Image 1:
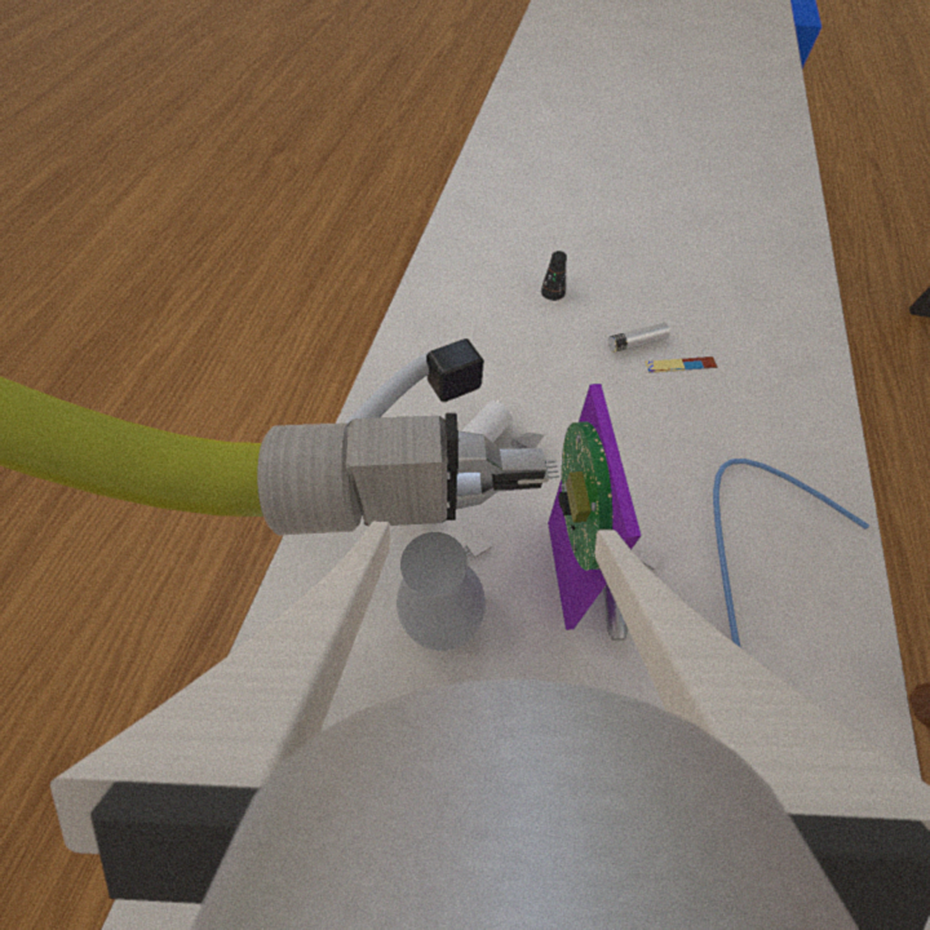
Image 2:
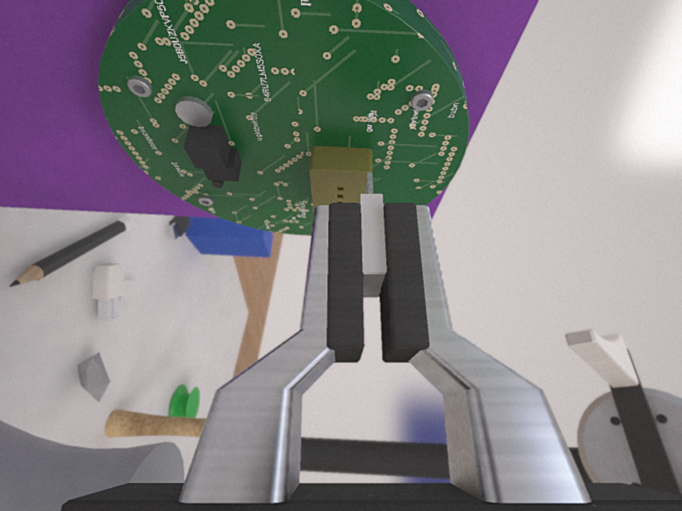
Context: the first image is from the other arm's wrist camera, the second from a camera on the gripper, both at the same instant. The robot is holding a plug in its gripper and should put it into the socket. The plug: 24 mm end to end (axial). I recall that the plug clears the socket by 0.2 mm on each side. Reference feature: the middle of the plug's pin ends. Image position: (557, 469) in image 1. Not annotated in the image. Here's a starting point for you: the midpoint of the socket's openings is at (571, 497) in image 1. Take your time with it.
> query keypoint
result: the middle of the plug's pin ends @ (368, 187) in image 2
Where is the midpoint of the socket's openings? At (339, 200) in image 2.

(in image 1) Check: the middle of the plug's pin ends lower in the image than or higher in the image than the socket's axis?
Higher
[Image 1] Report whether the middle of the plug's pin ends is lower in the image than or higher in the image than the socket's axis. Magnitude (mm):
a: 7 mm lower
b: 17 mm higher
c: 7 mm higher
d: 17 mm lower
b
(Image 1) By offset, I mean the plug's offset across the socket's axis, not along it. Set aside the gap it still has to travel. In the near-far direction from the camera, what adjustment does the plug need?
Move it nearer the camera.
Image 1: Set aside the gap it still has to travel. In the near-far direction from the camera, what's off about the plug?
It's too far from the camera.
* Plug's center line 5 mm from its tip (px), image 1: (549, 469)
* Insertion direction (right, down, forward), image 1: [1.00, -0.07, 0.02]
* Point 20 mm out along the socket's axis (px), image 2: (336, 266)
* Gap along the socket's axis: 6 mm
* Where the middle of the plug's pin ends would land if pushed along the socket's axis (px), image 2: (368, 165)
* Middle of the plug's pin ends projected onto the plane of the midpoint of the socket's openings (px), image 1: (568, 468)
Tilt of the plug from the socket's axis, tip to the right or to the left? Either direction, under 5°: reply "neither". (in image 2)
neither
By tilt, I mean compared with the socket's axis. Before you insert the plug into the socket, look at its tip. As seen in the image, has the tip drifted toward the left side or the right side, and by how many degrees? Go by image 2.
The left side, 3 degrees
